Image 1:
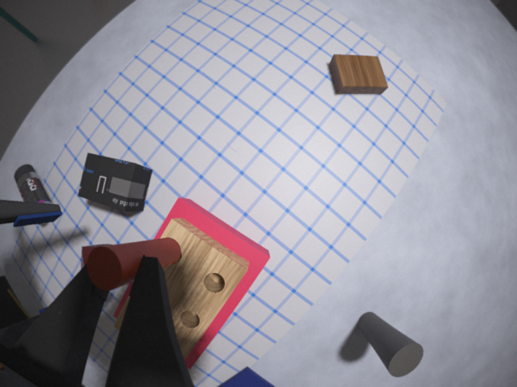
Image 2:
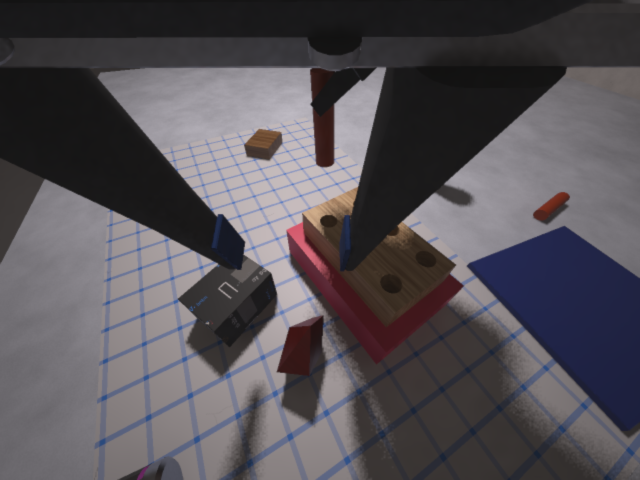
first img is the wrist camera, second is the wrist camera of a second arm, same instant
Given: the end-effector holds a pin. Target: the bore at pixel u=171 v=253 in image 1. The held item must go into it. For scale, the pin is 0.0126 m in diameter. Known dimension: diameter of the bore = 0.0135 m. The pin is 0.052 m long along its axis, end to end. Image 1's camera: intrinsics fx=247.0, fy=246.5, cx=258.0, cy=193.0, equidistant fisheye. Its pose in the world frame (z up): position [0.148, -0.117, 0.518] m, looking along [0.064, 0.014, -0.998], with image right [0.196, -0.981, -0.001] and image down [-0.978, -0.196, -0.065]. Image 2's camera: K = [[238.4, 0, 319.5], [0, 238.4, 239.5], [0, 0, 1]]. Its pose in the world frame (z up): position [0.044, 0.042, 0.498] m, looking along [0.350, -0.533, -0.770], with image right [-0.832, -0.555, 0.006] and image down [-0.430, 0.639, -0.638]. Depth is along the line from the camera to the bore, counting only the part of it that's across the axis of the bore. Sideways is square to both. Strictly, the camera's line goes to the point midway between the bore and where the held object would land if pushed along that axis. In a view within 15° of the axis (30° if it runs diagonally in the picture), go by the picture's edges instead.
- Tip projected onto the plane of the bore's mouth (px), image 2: (324, 206)

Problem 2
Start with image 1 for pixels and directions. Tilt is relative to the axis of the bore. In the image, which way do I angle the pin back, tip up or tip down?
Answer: Tip up

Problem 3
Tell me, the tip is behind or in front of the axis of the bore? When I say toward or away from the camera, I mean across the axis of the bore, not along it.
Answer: In front
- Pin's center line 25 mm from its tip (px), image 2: (324, 124)
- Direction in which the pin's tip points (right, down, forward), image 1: [0.00, 0.12, 0.99]
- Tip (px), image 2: (325, 162)
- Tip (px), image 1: (168, 250)
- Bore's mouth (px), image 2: (328, 221)
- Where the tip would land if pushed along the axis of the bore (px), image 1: (191, 240)
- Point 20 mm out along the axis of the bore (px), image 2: (329, 200)
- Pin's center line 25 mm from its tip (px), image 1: (145, 257)
